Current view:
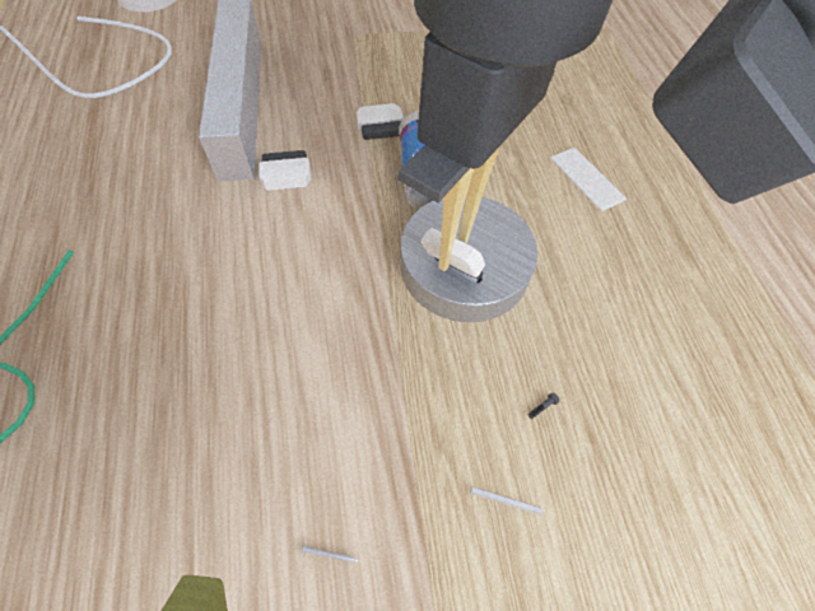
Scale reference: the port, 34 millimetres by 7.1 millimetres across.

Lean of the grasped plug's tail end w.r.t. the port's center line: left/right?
Left
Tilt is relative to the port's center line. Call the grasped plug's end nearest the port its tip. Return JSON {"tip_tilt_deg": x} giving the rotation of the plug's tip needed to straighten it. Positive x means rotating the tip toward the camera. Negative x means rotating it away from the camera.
{"tip_tilt_deg": 15}
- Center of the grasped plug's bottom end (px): [458, 264]
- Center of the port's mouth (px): [458, 267]
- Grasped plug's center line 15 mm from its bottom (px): [453, 254]
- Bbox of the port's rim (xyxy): [432, 250, 484, 285]
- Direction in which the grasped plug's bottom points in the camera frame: [0.29, 0.30, 0.91]
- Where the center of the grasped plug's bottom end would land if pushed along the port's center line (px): [458, 267]
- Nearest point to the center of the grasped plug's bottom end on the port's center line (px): [458, 264]
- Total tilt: 22 deg
